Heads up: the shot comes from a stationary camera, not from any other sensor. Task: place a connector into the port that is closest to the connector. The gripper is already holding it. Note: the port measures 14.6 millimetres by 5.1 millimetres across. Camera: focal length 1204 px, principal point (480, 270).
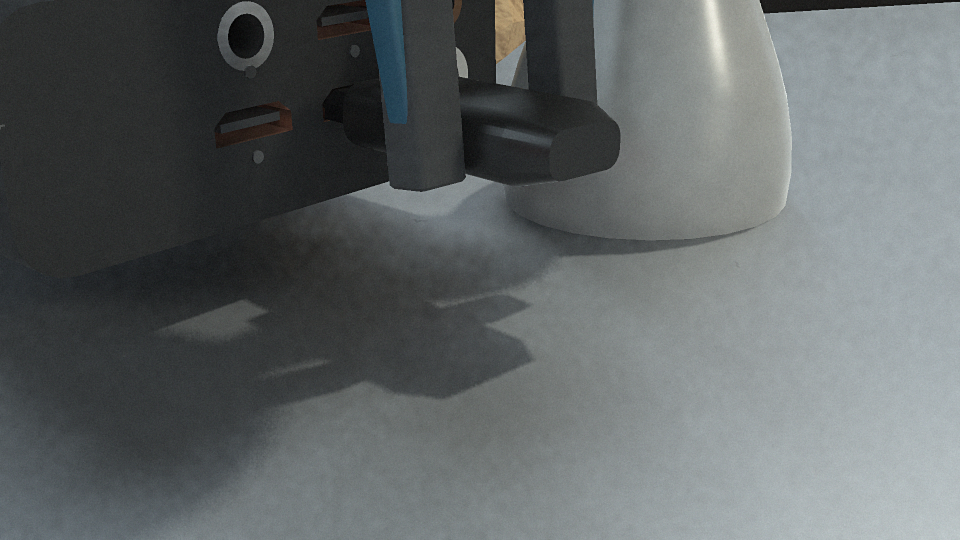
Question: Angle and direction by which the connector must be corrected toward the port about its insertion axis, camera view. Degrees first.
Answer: 2° counterclockwise
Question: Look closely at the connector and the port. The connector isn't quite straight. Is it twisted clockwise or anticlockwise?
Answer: clockwise
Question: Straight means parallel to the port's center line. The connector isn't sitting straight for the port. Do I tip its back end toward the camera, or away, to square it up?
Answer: Away
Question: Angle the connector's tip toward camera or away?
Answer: toward
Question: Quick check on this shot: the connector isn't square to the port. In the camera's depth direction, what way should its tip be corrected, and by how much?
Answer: Toward the camera, 3°
